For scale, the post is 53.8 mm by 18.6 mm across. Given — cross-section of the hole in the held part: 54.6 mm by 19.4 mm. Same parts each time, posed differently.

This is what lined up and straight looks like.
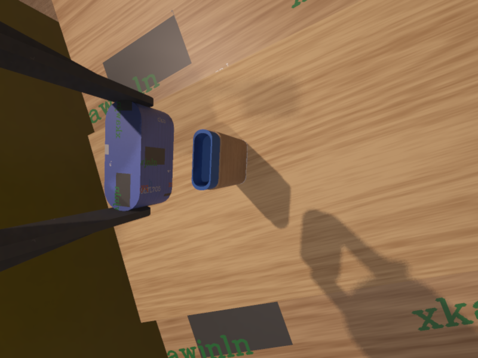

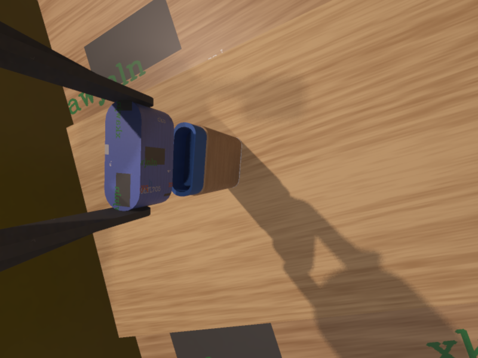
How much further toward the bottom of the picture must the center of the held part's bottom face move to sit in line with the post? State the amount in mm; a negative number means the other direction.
0.4

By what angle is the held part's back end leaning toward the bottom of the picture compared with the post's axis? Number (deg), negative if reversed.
0.3

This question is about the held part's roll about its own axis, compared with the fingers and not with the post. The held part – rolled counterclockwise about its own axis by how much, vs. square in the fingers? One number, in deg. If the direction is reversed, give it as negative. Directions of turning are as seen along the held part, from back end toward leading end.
0.0

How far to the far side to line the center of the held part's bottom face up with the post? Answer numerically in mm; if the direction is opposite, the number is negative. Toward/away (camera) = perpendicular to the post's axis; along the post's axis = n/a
-4.9
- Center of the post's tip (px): [182, 159]

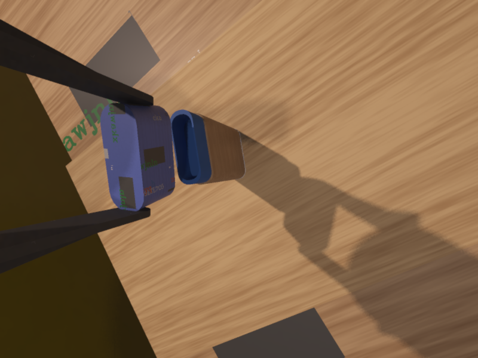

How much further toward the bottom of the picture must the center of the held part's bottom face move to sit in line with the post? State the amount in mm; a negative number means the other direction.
-5.8

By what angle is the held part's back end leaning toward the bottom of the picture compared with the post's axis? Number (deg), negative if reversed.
10.4

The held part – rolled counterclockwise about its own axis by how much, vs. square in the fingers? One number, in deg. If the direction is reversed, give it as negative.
-0.1

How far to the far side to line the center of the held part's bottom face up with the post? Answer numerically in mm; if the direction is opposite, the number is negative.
-7.0
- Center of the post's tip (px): [185, 147]

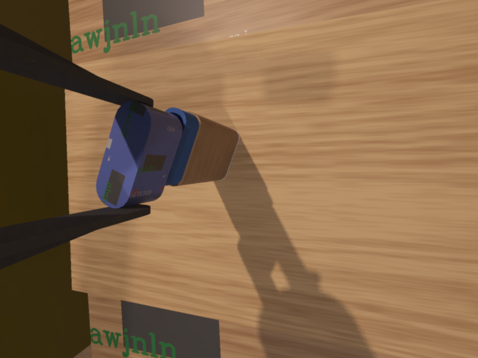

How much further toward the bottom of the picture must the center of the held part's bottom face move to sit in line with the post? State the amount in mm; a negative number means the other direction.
-7.0

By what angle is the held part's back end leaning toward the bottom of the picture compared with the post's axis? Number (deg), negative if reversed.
0.0

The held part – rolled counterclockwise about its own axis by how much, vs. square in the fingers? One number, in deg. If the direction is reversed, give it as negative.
-19.0

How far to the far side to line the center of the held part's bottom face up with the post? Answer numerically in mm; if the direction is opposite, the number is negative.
-1.7
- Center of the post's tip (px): [165, 147]

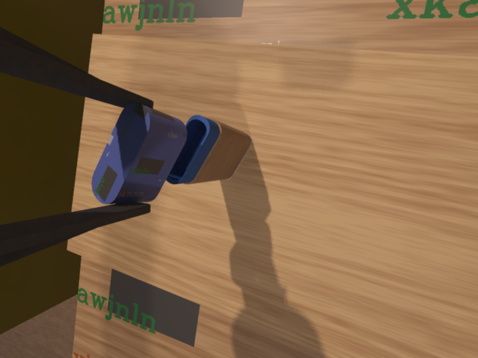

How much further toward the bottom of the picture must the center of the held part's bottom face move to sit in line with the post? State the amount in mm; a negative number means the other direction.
-8.0

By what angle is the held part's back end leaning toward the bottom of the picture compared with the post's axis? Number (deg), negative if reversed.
-4.6

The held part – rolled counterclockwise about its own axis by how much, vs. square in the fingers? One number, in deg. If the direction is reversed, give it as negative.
-28.3

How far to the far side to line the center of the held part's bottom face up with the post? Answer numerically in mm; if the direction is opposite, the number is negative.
-6.6
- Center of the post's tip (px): [185, 150]

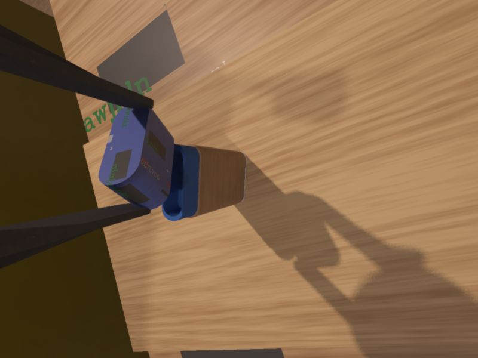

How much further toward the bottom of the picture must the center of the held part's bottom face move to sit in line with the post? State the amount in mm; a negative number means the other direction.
9.7

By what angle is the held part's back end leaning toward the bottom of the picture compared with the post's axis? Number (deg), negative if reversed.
-33.1

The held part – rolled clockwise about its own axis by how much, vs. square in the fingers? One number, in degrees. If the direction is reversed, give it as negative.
-18.7

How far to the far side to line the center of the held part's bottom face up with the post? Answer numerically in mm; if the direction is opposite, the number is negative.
-0.3
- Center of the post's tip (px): [172, 182]

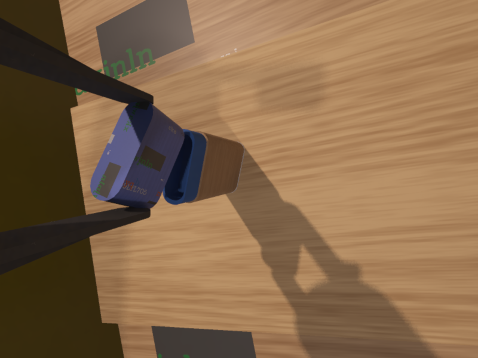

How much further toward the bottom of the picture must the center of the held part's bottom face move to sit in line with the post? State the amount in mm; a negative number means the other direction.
0.9

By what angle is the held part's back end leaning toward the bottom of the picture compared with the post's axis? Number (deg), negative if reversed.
-18.2

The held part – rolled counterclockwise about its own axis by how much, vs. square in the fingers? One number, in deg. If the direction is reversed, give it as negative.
-11.4

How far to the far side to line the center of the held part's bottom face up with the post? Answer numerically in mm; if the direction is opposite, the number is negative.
-4.4
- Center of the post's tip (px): [178, 167]

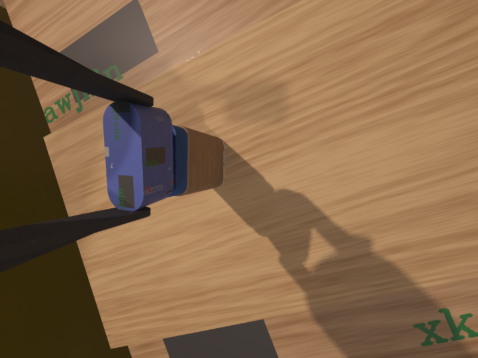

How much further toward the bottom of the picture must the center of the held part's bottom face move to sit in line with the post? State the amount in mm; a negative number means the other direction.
3.8

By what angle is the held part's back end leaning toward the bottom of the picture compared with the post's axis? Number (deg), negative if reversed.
6.1

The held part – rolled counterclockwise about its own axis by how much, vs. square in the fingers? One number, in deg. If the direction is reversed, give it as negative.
-0.1

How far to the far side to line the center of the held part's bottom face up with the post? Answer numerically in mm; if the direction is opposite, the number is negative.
6.1
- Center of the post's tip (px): [164, 160]
